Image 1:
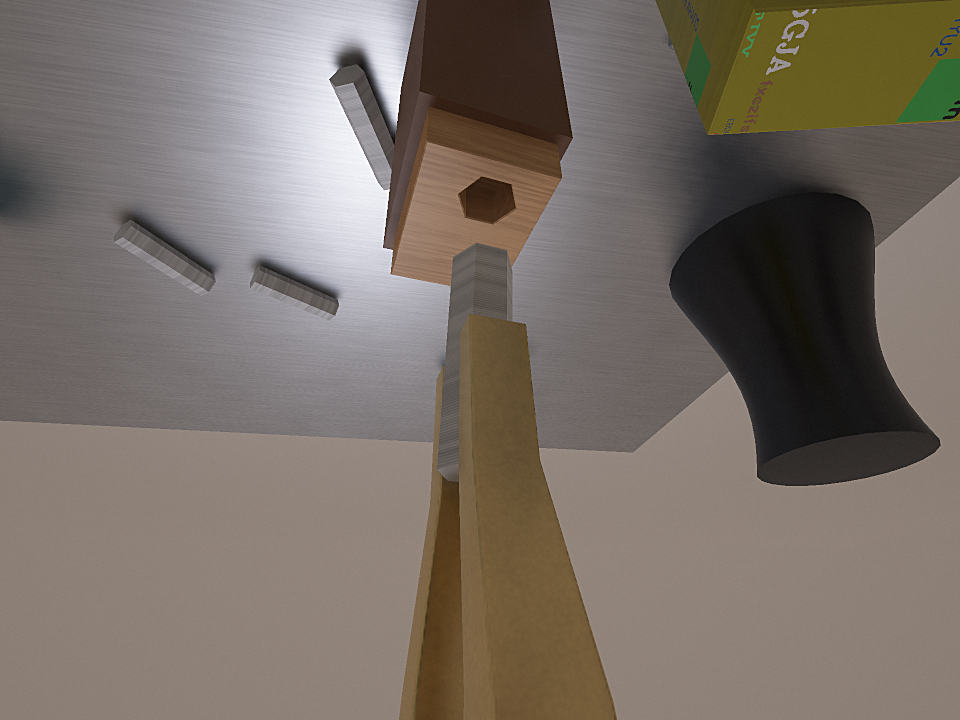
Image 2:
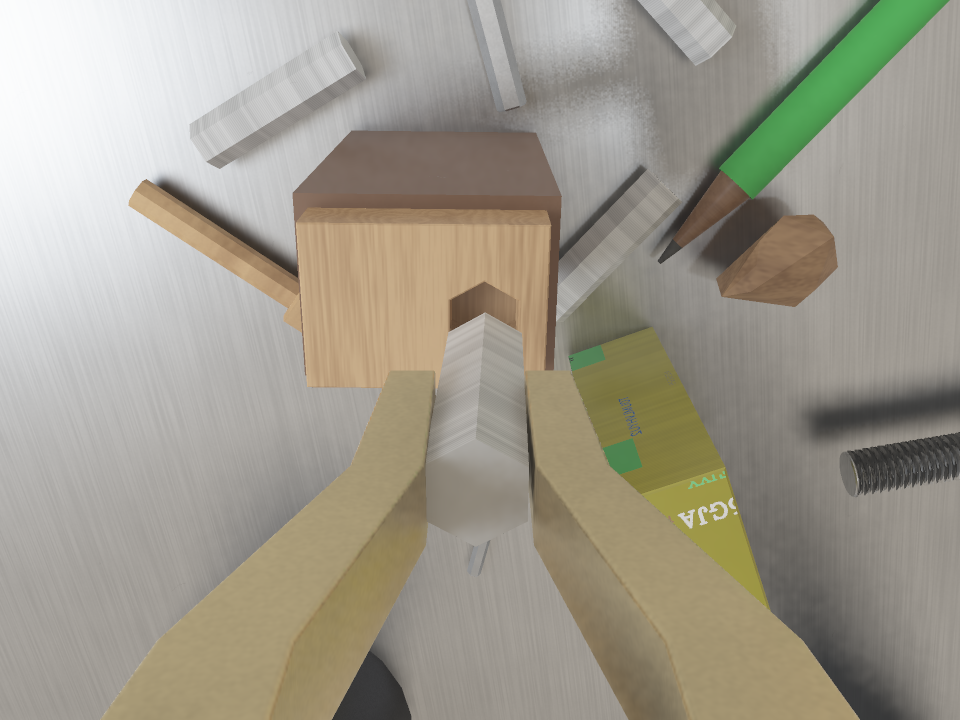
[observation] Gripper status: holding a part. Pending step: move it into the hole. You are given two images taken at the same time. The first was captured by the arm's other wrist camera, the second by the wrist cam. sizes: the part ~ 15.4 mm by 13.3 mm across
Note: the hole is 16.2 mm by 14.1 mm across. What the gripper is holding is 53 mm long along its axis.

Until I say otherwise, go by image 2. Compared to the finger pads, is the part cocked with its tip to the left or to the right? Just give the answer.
right
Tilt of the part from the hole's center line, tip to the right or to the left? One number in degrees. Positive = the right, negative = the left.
1.6
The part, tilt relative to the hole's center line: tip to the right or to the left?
right
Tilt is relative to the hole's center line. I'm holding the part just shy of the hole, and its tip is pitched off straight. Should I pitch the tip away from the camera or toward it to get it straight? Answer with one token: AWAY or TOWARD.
TOWARD
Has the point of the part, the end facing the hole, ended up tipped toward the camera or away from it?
Away from it
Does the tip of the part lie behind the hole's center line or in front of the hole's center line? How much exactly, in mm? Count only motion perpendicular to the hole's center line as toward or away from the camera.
2 mm in front
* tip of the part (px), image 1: (483, 264)
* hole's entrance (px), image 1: (487, 201)
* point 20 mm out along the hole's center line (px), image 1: (489, 257)
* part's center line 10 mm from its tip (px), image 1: (481, 296)
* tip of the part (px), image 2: (485, 352)
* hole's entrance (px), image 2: (484, 319)
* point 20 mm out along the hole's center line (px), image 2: (484, 356)
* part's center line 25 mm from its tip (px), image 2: (481, 406)
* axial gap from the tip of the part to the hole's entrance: 23 mm
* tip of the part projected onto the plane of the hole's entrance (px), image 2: (484, 311)
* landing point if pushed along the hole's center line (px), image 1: (481, 199)
